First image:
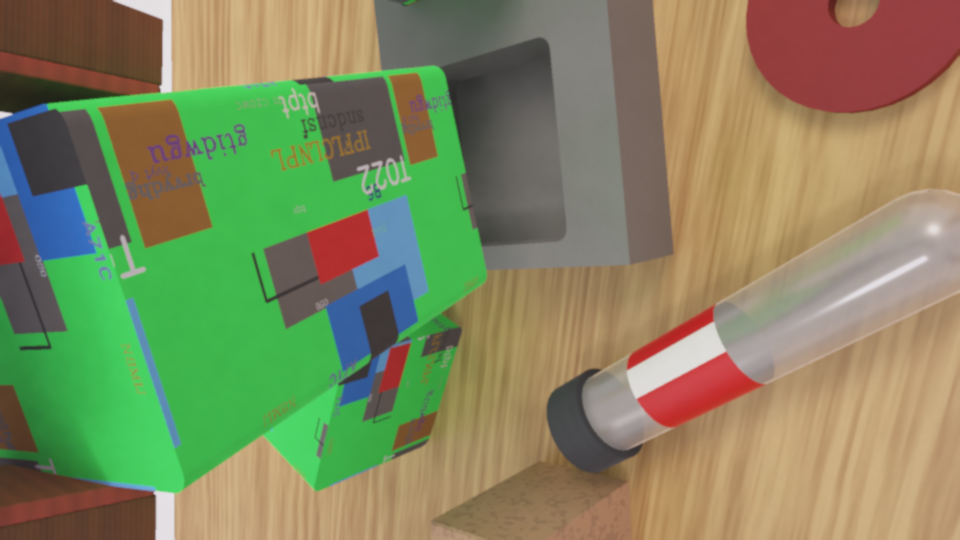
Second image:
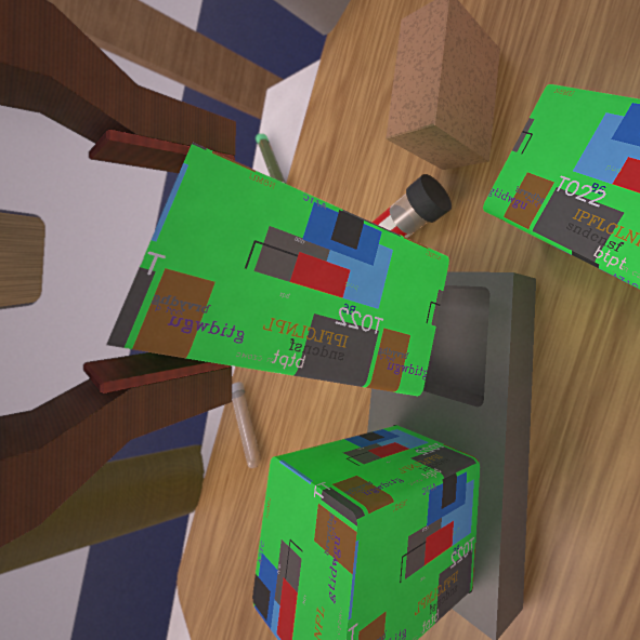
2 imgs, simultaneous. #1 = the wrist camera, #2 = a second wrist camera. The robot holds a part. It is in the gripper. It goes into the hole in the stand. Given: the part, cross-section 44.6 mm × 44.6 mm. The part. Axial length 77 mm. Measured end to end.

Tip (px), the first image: (376, 192)
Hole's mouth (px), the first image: (481, 152)
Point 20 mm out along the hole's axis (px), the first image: (422, 152)
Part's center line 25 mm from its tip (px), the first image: (298, 219)
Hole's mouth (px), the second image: (439, 338)
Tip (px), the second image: (395, 318)
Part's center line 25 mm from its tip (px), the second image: (334, 299)
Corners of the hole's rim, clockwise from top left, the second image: (404, 283), (490, 287), (483, 408), (395, 382)
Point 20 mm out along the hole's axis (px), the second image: (407, 339)
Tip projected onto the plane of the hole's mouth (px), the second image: (447, 320)
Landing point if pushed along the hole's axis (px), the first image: (473, 186)
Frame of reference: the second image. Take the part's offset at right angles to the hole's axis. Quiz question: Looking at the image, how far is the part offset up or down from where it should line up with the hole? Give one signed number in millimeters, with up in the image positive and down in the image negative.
+7.5 mm
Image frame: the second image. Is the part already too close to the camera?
Yes
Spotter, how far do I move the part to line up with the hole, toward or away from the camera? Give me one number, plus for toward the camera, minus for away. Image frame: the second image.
-4.2 mm
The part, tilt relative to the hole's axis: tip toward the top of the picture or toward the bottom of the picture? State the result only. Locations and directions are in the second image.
Down
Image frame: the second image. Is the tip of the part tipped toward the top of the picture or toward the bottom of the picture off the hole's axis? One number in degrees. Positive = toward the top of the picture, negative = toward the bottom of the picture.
-12
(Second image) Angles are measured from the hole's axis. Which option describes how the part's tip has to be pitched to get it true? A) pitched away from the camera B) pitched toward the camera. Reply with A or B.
A
